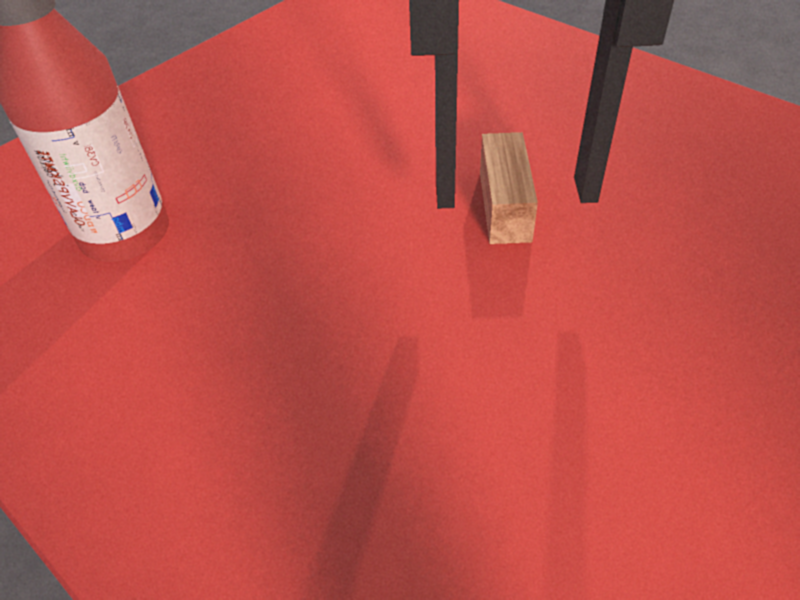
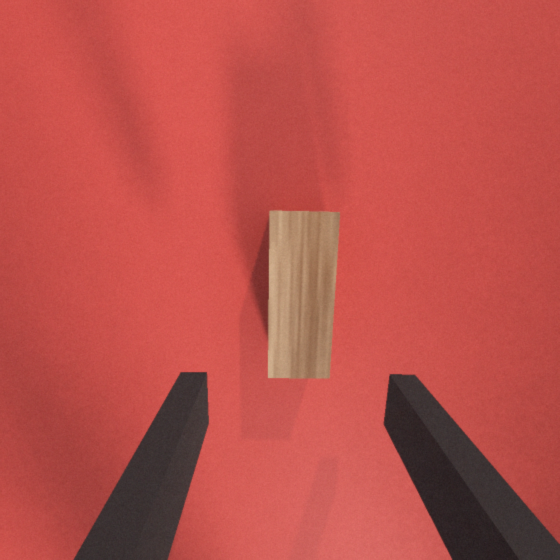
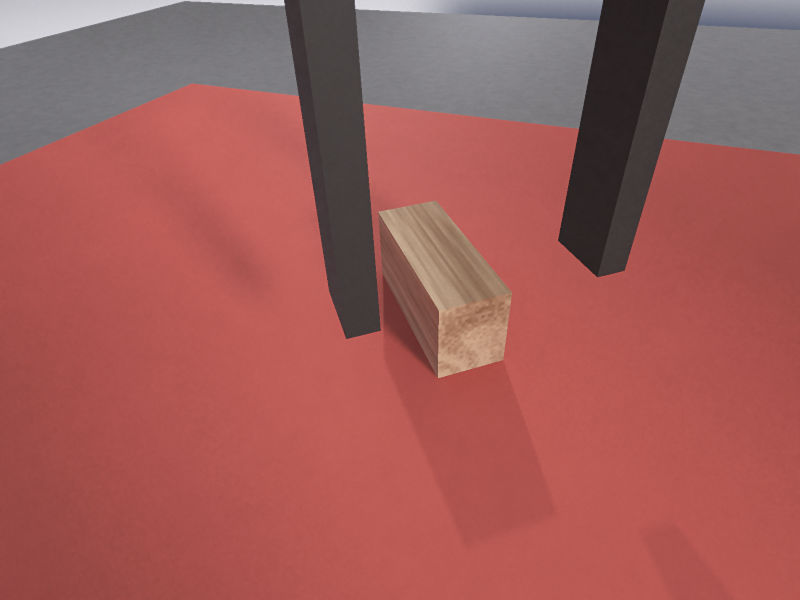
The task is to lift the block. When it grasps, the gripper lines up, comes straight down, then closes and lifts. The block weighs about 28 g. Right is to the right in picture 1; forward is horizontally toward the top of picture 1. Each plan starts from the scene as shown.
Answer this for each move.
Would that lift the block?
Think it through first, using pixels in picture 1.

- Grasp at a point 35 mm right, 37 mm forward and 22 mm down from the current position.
Open fingertips: (509, 181) and (620, 177)
Their height above the table: 17 mm
Way in: a finger hits the block at (493, 154).
Answer: No

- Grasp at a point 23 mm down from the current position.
Open fingertips: (453, 227) and (570, 223)
Their height above the table: 16 mm
Way in: clear.
The fingers overlap it by 14 mm from their tips.
Width at the pads: 23 mm
Once gripped, the pads press on it head-on.
Weight: about 28 g
Center of mass: (506, 186), 30 mm horizontally from the middle of where it's gripped
The pads can hold that.
Answer: Yes

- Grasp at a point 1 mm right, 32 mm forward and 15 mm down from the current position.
Open fingertips: (452, 178) and (565, 174)
Their height above the table: 24 mm
Way in: clear.
The fingers overlap it by 5 mm from their tips.
Width at the pads: 23 mm
Once gripped, the pads press on it head-on.
Weight: about 28 g
Center of mass: (506, 186), 2 mm horizontally from the middle of where it's gripped
The pads can hold that.
Answer: Yes
